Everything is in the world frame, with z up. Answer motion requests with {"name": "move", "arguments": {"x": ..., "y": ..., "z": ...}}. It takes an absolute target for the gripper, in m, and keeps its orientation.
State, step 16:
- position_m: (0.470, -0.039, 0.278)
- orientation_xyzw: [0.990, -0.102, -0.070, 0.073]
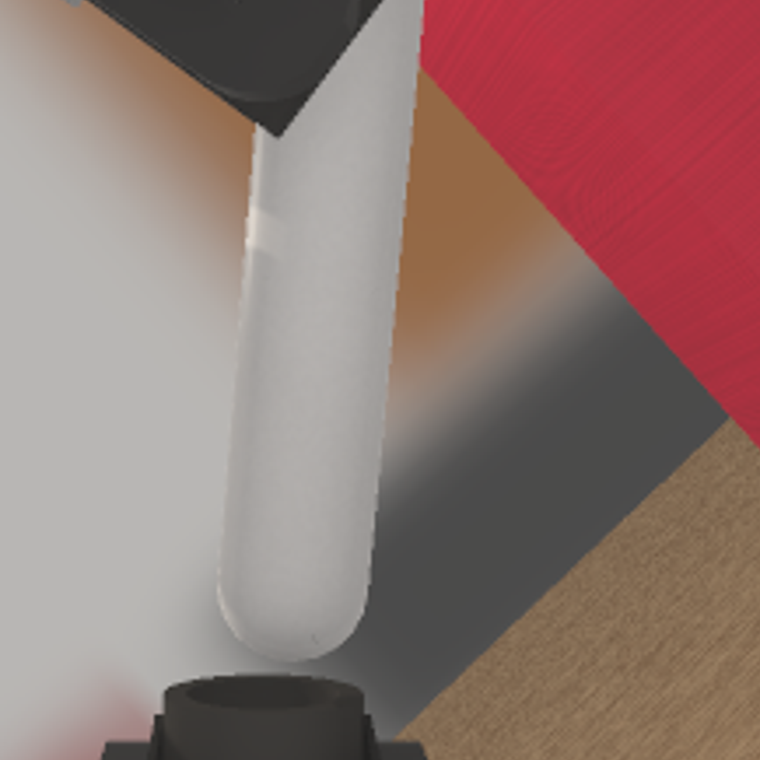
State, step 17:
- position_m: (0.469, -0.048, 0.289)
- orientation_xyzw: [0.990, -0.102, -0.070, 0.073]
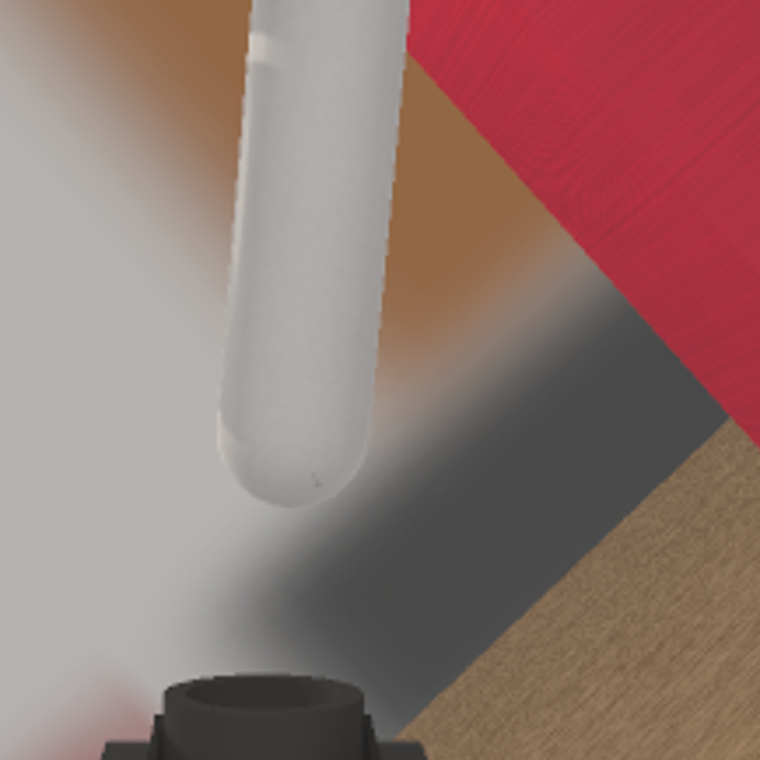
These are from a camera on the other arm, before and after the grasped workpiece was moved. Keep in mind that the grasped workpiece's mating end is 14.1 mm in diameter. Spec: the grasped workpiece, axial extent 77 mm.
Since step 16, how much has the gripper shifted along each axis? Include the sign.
(-0.001, -0.009, 0.011)
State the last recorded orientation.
[0.990, -0.102, -0.070, 0.073]
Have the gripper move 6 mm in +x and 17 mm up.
{"name": "move", "arguments": {"x": 0.475, "y": -0.048, "z": 0.306}}
